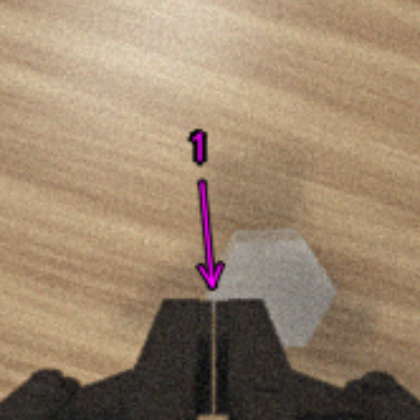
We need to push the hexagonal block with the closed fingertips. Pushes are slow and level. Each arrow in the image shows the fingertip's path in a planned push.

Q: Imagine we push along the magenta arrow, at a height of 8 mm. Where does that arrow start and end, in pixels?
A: From (202, 182) to (212, 285)

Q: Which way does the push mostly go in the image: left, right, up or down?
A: down

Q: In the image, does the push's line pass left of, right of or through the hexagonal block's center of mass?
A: Left of it

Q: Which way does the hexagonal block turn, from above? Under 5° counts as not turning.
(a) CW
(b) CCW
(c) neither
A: b
